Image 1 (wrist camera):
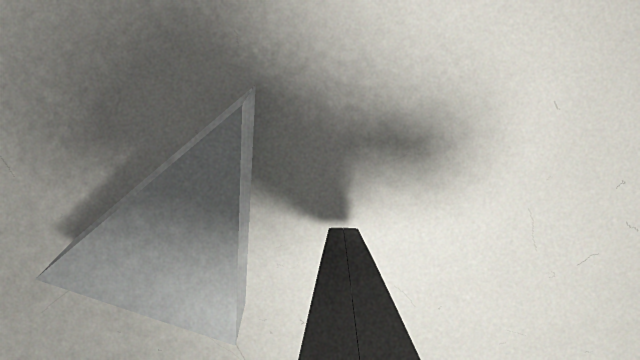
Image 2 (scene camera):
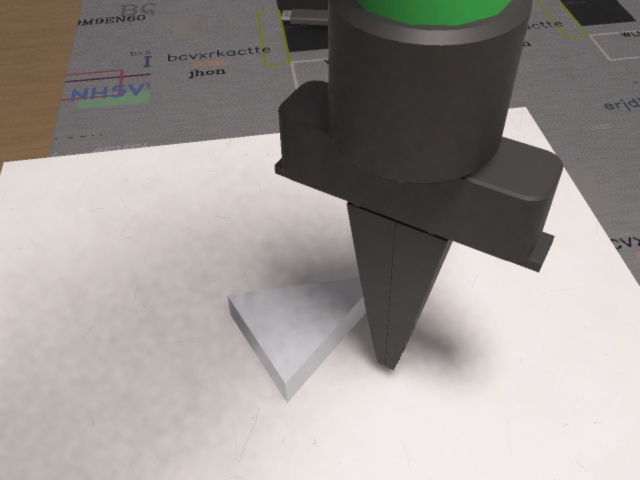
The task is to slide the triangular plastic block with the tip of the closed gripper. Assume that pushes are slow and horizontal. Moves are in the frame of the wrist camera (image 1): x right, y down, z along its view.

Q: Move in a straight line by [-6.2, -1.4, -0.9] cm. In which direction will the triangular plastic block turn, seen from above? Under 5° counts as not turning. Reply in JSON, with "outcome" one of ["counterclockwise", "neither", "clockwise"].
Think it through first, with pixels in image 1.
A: The push goes from [342, 234] to [153, 194].
In image 1, it goes mostly left.
The center of mass is at [179, 240].
The push's line passes above the center of mass.
Pushing left, above the center of mass, turns it counterclockwise.
Answer: {"outcome": "counterclockwise"}

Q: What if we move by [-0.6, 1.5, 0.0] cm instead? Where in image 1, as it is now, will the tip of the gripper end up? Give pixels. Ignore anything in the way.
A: [326, 275]

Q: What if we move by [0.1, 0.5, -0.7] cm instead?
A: [345, 254]

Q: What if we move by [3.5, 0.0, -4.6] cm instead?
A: [522, 269]
